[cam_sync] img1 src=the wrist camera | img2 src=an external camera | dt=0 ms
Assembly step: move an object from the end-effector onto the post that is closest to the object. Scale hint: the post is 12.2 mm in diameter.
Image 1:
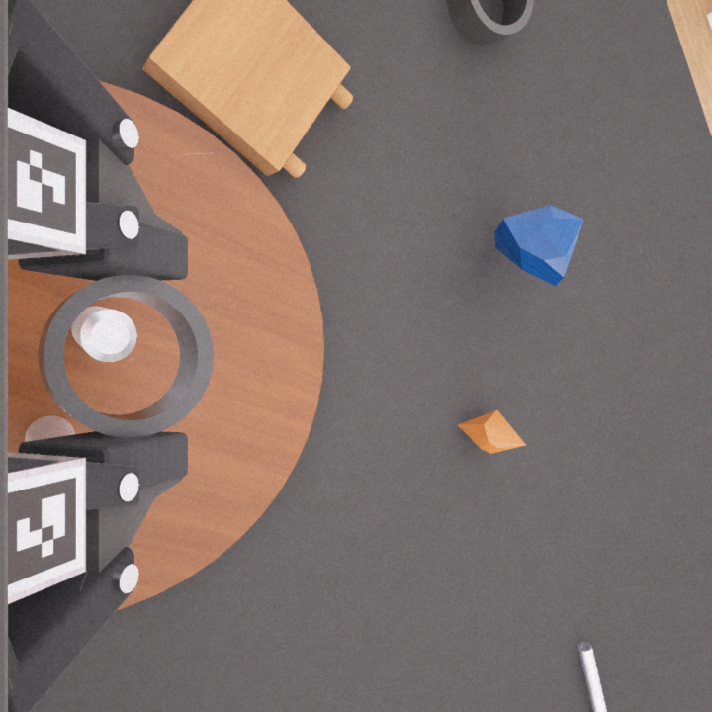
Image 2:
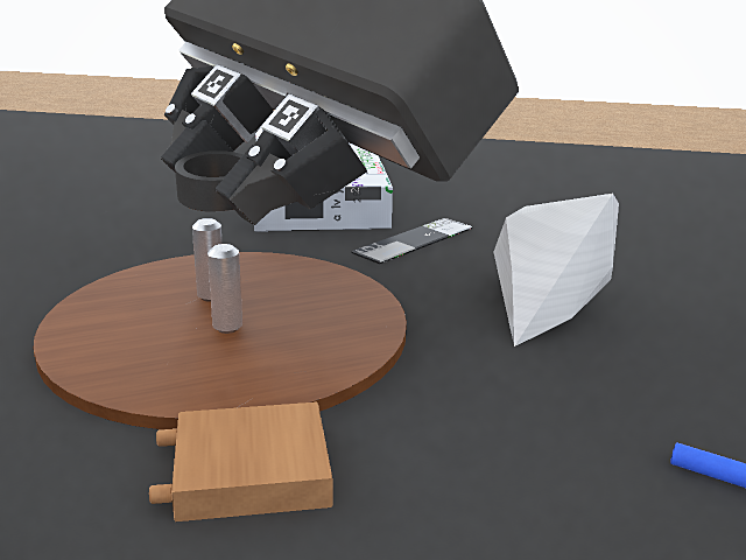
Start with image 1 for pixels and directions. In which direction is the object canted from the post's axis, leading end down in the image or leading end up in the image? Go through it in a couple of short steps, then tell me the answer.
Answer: Leading end at (121,355)
10 mm back along its center line: (131,356)
If it were straight, that would be at (128,360)
The difference has a component of 4.7 px up in the image
At about 5.35 px/mm, that's 4.7 / 5.35 = 0.9 mm
Its back end leans asin(0.9 / 10) = 5° that way, so its leading end points down in the image
Answer: Down
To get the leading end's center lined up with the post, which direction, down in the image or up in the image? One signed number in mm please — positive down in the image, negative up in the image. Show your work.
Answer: Leading end at (121,355), post at (110,336)
Gap along the axis ≈ 20.6 mm
Pushed straight on, it lands at (108,347)
Its miss has a component of 11.0 px down in the image
Scale that way ≈ 4.36 px/mm
Offset = 11.0 / 4.36 = 2.5 mm
Answer: -2.5
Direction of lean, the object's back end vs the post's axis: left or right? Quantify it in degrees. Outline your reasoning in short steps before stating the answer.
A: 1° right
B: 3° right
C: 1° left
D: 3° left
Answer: Leading end at (121,355)
10 mm back along its center line: (131,356)
If it were straight, that would be at (128,360)
The difference has a component of 3.5 px right
At about 5.67 px/mm, that's 3.5 / 5.67 = 0.6 mm
Its back end leans asin(0.6 / 10) = 3° that way, so its leading end points left
Answer: B
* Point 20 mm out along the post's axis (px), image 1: (122,343)
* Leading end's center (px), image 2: (217,195)
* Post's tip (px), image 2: (223,247)
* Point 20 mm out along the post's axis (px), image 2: (220,198)
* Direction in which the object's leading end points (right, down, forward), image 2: [-0.04, 0.87, 0.49]
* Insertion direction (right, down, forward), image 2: [-0.02, 0.92, 0.40]
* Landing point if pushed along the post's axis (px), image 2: (220,245)
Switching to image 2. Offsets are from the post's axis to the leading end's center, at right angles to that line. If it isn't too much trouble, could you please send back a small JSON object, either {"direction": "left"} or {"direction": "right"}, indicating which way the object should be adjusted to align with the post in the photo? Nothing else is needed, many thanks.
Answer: {"direction": "right"}
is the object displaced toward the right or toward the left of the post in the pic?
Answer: toward the left
